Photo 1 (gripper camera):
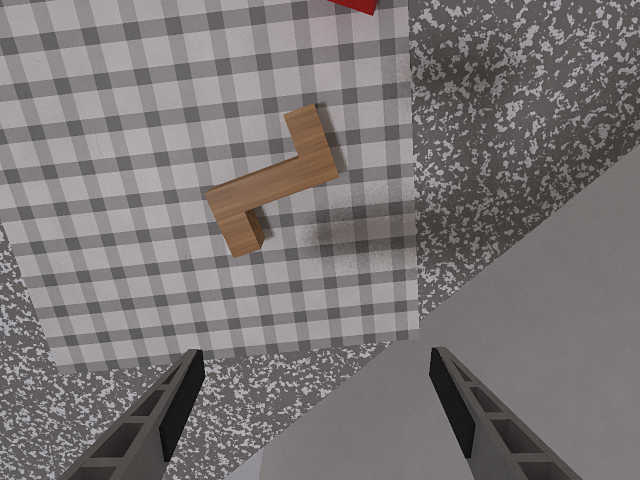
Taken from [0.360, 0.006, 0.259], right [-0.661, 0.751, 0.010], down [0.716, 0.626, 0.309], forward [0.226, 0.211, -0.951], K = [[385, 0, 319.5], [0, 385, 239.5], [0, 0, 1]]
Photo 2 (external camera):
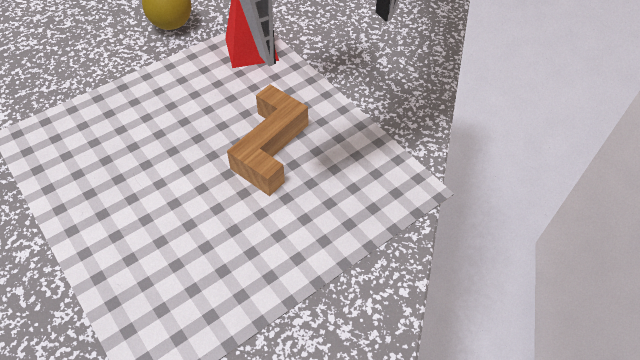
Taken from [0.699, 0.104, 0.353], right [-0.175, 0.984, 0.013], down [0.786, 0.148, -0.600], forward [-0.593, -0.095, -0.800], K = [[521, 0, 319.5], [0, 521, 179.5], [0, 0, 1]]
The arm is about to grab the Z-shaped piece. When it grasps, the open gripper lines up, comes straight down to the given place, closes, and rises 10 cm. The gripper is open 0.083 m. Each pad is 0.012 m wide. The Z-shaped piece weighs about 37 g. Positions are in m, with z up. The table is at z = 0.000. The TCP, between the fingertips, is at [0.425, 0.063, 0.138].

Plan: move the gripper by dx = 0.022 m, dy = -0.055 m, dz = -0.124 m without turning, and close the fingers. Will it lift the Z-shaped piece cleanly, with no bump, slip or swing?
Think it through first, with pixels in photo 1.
Open fingertips: [168, 221] and [294, 221]
Their height above the table: 0.014 m
Way in: clear.
The fingers overlap it by 0.011 m from their tips.
Width at the pads: 0.022 m
Once gripped, the pads press on it head-on.
Weight: about 37 g
Center of mass: [273, 182], 0.036 m horizontally from the middle of where it's gripped
The pads can hold that.
Answer: Yes.

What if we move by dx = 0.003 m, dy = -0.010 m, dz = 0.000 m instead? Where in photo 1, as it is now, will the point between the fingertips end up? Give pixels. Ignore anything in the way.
[290, 351]

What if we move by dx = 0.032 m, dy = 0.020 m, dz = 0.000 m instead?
[302, 441]

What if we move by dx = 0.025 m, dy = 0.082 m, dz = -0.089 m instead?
[386, 372]
